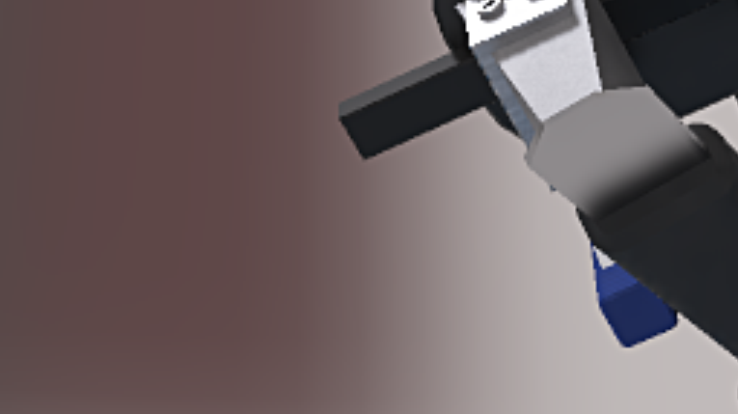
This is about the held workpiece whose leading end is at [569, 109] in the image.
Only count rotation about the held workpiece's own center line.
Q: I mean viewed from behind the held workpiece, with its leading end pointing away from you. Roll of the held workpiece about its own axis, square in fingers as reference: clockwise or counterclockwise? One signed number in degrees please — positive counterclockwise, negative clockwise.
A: -6
